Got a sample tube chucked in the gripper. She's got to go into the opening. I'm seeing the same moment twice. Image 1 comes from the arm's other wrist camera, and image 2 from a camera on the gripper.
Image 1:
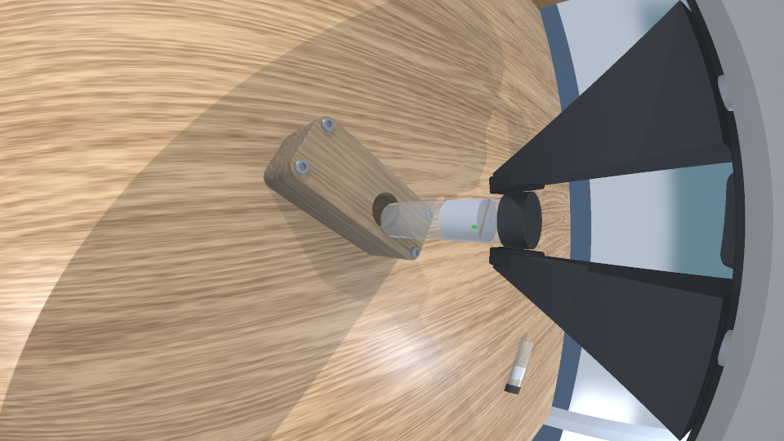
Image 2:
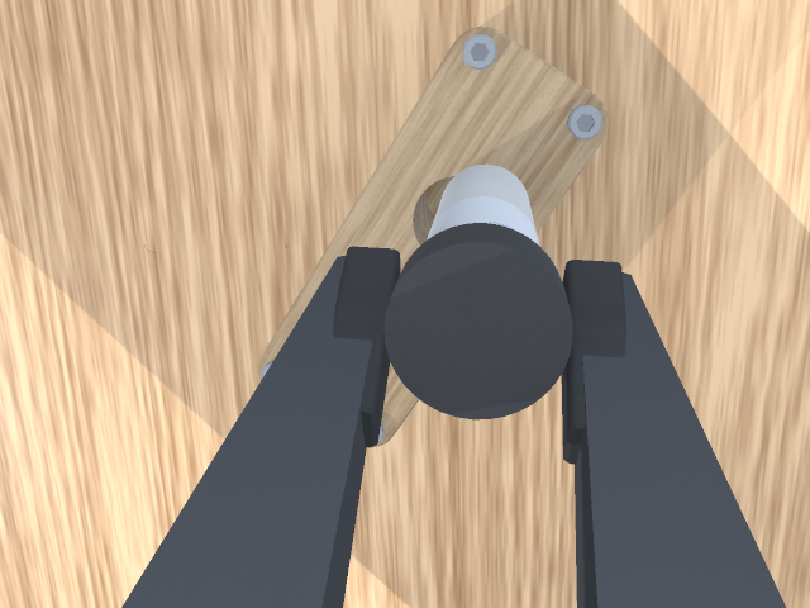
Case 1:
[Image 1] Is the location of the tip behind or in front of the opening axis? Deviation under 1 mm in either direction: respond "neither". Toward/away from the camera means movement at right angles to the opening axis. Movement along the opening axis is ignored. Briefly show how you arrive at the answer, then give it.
Image 1: tip at [392, 220], opening at [386, 210]
Image 2: tip at [484, 208], opening at [458, 221]
Let g be the gap along the axis, d the offset away from image 1's camera, and s the offset downward in image 1
s ≈ 5.5 mm
In image 1 it looks 3.2 mm out along the axis: 0.67 g + 0.75 d - 0.02 s = 3.2
In image 2 it looks -3.9 mm out along the axis: 0.22 g - 0.96 d - 0.16 s = -3.9
Solving: g = 1.1 mm, d = 3.4 mm
=> Behind
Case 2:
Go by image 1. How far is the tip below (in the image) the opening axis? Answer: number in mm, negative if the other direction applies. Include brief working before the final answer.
Tip at [392, 220], opening at [386, 210]
Gap along the axis ≈ 1.1 mm
Pushed straight in, it lands at [391, 220]
Its miss has a component of 10.0 px toward the bottom of the picture
Scale that way ≈ 1.82 px/mm
Offset = 10.0 / 1.82 = 5.5 mm
=> 5.5
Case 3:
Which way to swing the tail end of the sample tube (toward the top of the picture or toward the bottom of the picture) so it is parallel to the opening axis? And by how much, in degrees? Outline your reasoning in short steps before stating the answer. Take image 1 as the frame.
Tip at [392, 220]
50 mm back along its center line: [470, 220]
If it were straight, that would be at [470, 220]
The difference has a component of 0.2 px toward the bottom of the picture
At about 2.28 px/mm, that's 0.2 / 2.28 = 0.1 mm
Its tail end leans asin(0.1 / 50) = 0° that way
=> 0 degrees
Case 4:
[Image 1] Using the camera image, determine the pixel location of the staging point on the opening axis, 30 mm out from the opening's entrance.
[428, 208]
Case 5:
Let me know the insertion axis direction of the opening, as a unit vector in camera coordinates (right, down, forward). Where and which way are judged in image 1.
[-0.68, 0.00, 0.73]
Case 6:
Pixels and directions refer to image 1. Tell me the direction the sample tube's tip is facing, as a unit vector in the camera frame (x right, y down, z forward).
[-0.68, 0.00, 0.73]
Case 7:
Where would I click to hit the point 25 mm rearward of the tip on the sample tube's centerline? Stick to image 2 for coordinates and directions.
[483, 233]
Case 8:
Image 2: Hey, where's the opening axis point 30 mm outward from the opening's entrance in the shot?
[451, 257]
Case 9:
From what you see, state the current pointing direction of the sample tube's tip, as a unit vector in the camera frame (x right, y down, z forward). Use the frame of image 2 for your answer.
[0.10, -0.30, 0.95]
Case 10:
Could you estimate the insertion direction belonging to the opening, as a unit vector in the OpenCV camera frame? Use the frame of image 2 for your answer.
[0.11, -0.31, 0.95]
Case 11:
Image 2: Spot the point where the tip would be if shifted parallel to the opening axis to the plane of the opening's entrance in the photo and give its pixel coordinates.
[484, 207]
